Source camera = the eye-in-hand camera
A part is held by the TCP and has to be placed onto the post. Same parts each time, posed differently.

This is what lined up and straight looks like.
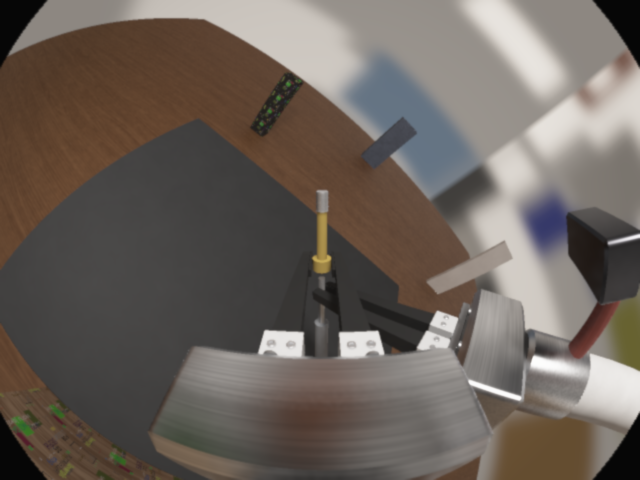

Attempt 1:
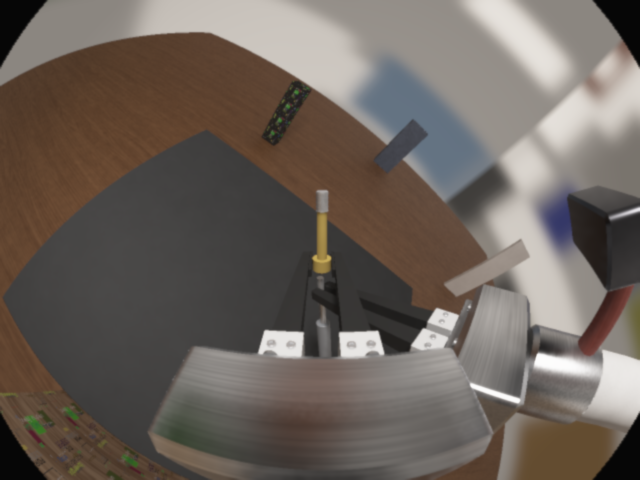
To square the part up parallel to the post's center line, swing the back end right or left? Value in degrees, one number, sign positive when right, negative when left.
-3.3
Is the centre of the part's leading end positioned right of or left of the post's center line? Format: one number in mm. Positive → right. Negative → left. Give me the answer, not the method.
+1.8
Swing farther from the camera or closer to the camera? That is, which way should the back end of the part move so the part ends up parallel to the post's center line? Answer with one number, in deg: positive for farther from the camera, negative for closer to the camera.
+2.0
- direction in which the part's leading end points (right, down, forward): [0.00, 0.93, 0.37]

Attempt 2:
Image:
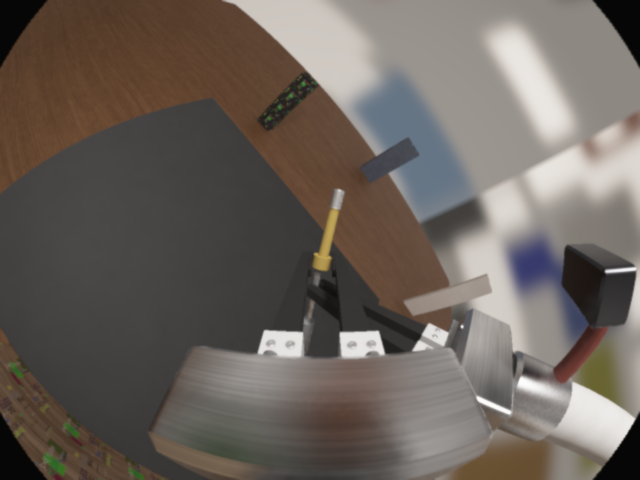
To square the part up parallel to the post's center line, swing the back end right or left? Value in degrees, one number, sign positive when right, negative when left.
-1.9
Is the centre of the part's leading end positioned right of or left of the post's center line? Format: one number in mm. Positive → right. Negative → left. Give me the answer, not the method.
+1.2
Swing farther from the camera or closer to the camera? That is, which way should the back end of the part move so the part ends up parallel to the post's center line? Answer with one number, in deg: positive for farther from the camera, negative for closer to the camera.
-11.1
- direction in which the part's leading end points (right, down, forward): [-0.23, 0.96, 0.16]

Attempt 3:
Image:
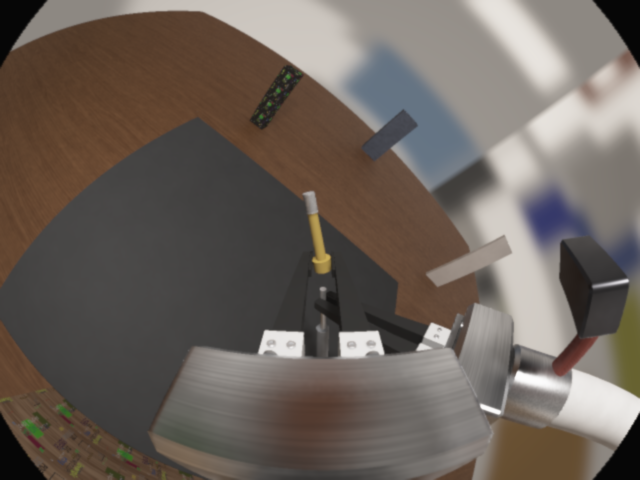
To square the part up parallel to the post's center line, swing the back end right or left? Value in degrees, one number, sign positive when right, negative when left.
+10.0
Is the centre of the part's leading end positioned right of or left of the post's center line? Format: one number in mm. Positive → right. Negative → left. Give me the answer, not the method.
+0.1
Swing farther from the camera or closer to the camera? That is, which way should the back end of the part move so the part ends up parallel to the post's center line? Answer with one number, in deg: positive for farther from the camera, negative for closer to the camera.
-0.8
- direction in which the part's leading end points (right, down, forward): [0.17, 0.90, 0.39]

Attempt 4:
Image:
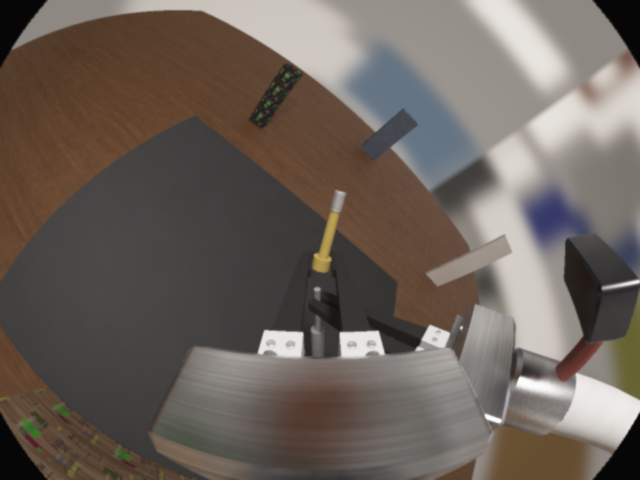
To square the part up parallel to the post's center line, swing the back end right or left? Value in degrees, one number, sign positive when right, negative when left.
-13.8
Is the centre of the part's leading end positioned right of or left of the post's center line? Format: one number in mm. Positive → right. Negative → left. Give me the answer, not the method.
+2.3
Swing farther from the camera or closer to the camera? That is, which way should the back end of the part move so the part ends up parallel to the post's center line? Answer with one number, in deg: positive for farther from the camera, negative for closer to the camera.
-7.4
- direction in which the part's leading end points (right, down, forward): [-0.24, 0.93, 0.28]

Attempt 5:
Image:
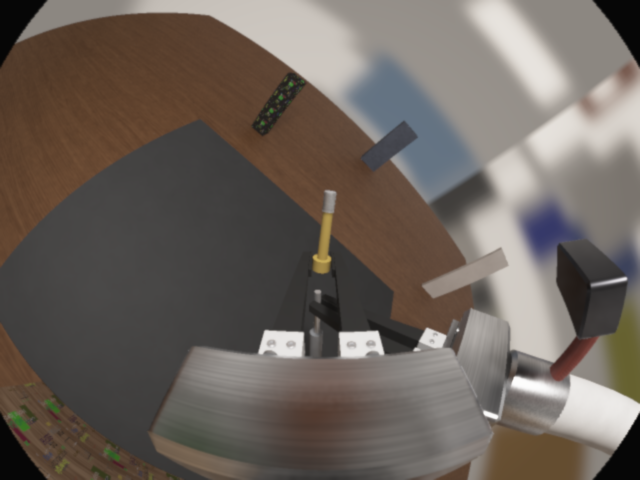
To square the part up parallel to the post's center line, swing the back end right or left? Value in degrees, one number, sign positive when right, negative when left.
-4.0
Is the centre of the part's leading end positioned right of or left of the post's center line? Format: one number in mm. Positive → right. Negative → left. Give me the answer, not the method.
+1.6
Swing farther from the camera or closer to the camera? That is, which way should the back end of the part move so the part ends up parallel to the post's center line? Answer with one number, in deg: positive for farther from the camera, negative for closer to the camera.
0.0
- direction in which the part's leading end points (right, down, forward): [-0.11, 0.92, 0.38]

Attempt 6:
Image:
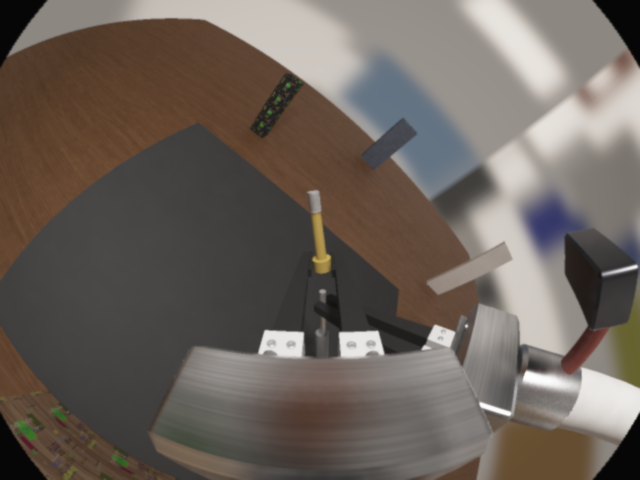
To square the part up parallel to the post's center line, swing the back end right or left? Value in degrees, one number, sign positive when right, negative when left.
+6.7
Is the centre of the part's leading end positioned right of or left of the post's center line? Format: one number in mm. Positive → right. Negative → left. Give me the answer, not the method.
-0.1
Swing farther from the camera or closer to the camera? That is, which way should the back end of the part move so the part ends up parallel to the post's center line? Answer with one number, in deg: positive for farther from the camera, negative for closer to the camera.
+0.1
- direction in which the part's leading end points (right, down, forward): [0.12, 0.92, 0.37]

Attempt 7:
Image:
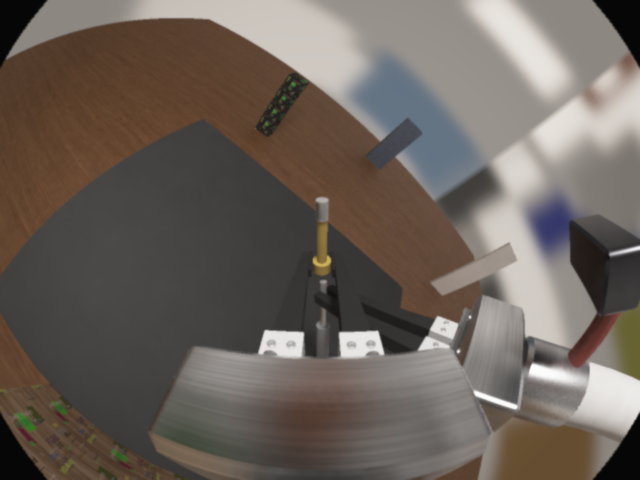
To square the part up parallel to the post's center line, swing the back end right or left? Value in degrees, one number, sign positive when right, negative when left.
-0.1
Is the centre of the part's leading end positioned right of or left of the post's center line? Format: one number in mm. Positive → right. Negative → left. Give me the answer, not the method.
-1.4
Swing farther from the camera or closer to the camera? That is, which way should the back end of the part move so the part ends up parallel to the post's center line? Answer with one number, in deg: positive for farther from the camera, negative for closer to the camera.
+14.2
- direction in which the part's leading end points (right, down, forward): [0.00, 0.81, 0.59]
